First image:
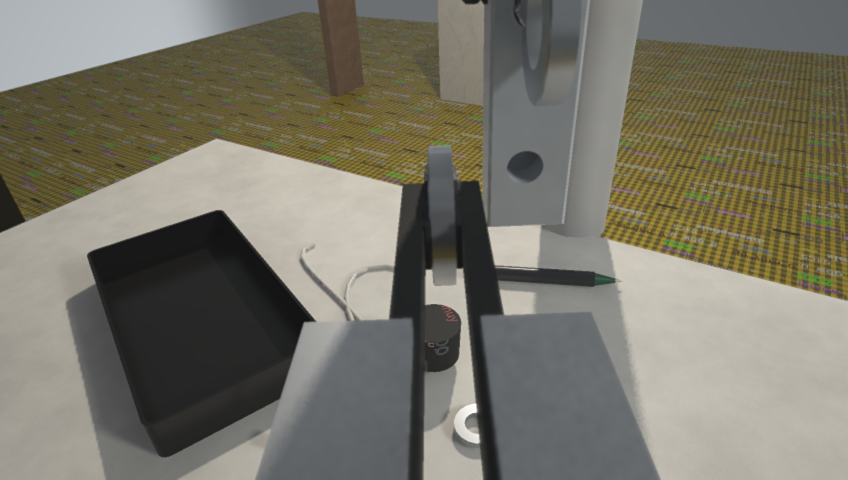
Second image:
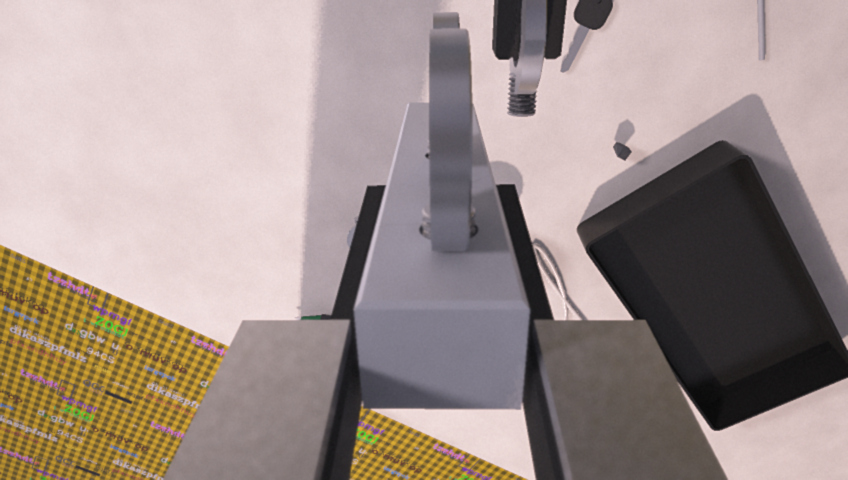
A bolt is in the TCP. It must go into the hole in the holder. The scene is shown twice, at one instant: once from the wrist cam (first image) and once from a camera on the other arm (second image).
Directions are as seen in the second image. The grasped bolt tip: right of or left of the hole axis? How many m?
right, 0.0208 m
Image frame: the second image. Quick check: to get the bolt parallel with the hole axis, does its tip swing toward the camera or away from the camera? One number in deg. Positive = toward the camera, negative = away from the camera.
0
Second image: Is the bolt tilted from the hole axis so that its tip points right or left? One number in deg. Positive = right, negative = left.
0
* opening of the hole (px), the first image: [525, 167]
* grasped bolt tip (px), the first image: [440, 170]
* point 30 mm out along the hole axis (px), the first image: [547, 238]
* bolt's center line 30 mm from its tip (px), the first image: [443, 242]
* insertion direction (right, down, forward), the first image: [0.00, -0.58, 0.81]
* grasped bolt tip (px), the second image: [521, 113]
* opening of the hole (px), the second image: [444, 115]
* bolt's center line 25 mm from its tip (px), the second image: [527, 14]
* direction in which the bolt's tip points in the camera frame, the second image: [0.02, 0.90, 0.44]
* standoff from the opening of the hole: 0.0001 m
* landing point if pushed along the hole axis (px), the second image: [521, 114]
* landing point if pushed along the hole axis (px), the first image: [440, 170]
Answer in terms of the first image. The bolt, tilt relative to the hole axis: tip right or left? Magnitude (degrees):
0°
